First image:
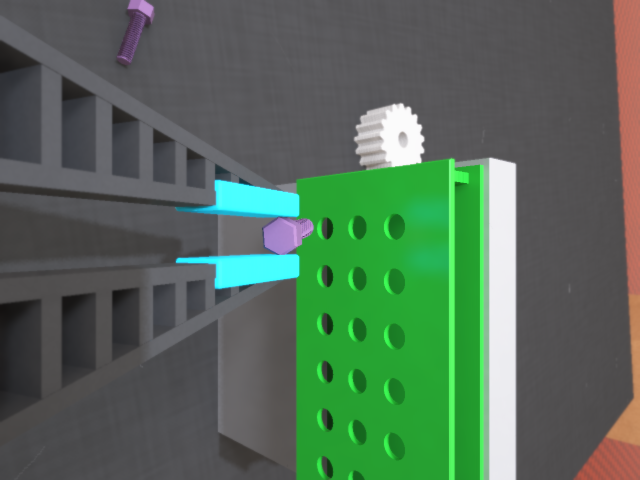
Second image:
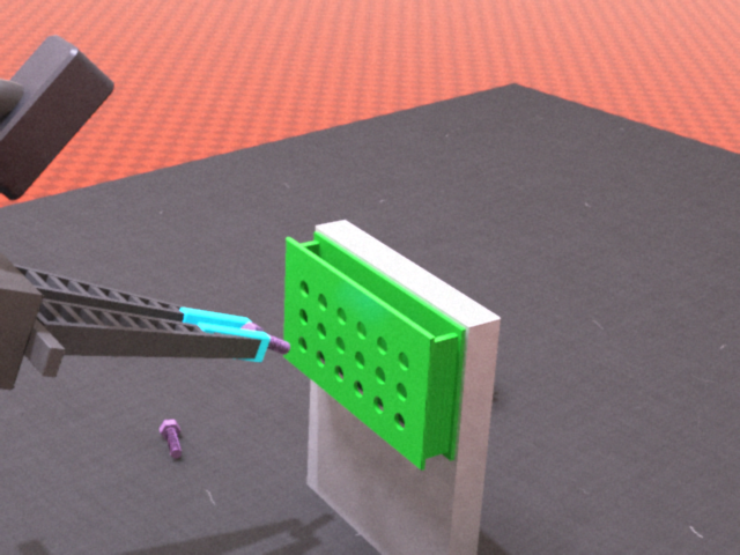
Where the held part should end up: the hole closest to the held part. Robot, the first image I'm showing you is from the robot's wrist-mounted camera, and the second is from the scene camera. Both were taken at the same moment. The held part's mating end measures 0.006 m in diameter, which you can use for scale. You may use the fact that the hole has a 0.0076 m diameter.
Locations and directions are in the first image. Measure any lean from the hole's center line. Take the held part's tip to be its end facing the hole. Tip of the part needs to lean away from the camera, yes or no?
No
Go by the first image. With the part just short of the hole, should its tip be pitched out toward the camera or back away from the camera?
Out toward the camera
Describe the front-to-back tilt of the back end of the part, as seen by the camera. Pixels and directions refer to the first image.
Leaning toward the camera
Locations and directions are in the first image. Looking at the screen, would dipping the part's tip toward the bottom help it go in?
Yes
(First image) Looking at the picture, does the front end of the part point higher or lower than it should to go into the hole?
higher
